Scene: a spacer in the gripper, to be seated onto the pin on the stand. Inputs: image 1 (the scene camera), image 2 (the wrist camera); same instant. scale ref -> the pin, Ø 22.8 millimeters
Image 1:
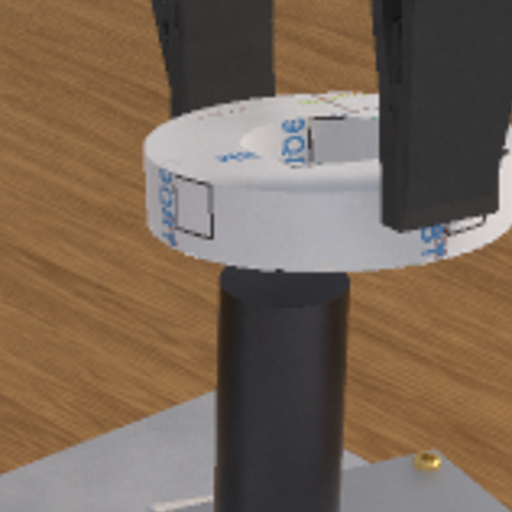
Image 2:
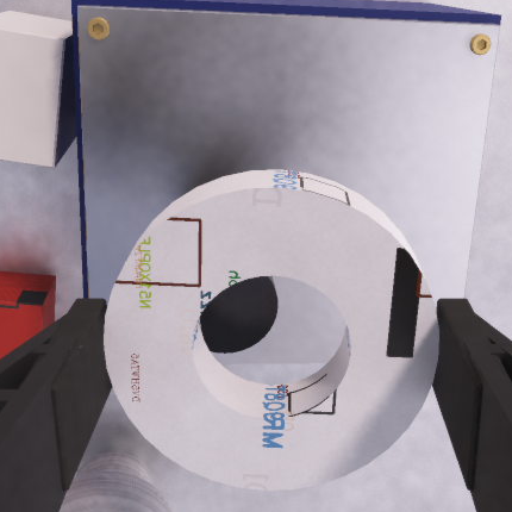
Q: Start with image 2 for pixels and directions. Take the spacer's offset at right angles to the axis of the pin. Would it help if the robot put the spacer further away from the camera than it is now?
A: Yes
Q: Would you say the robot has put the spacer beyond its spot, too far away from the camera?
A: No
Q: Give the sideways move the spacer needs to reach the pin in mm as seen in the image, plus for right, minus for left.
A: -9.2 mm
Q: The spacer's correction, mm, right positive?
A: -9.2 mm
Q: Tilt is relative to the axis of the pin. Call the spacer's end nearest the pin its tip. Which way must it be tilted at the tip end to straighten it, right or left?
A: left
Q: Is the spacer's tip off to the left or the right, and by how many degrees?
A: The right, 6°
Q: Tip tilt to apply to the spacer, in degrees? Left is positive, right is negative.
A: +6°
